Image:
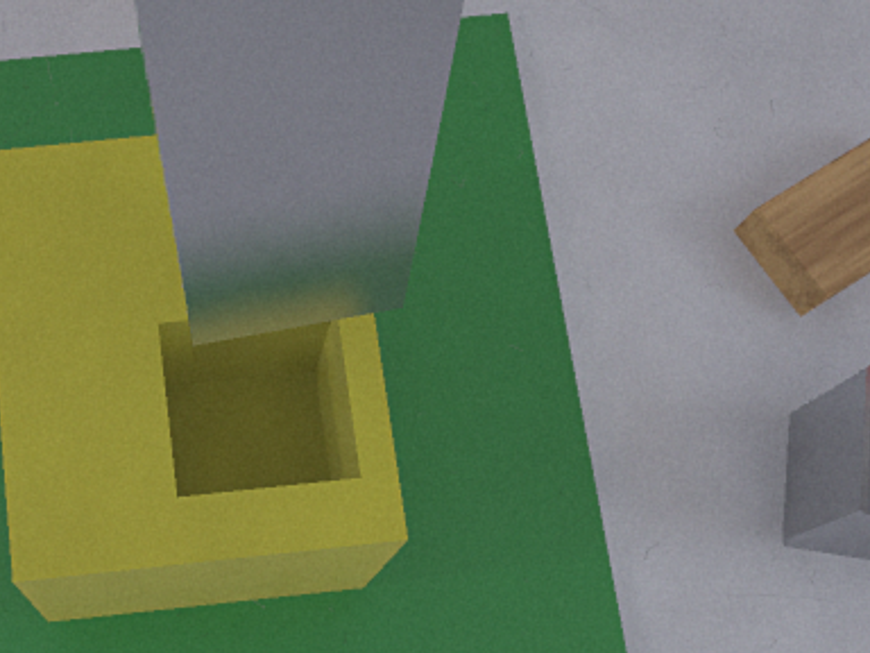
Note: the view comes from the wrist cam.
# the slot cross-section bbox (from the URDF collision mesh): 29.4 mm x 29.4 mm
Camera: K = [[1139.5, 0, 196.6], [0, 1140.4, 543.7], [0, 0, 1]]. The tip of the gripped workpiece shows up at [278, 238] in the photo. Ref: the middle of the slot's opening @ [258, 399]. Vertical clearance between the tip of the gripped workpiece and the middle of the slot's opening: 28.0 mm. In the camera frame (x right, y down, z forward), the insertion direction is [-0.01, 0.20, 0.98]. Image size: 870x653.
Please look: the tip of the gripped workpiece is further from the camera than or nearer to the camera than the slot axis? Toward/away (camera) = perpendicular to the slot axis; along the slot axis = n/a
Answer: further
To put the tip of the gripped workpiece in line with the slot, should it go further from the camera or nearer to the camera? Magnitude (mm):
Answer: nearer, 13.9 mm
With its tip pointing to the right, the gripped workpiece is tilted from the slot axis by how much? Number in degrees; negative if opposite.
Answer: 6
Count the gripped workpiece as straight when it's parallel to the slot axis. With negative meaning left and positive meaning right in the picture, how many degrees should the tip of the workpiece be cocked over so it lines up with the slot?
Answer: -6°
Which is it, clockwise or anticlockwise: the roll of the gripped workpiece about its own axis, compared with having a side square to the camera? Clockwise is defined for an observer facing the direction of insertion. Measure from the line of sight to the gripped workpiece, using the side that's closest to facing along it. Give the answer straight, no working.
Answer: anticlockwise
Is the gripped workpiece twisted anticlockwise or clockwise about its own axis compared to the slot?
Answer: anticlockwise
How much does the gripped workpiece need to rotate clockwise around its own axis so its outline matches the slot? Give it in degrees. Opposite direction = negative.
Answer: 3
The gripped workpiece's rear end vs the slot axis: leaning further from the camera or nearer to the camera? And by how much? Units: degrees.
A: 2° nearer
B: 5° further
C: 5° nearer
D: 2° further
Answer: B
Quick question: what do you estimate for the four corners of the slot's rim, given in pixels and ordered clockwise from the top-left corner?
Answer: [157, 323], [336, 305], [361, 477], [177, 497]
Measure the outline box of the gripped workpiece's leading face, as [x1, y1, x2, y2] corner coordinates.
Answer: [168, 140, 395, 342]
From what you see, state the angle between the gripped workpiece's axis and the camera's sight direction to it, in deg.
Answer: 32°
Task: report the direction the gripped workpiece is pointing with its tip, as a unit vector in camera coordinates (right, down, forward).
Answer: [0.07, 0.30, 0.95]
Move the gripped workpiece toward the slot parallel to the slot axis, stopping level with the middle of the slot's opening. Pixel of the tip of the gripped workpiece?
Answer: [265, 318]
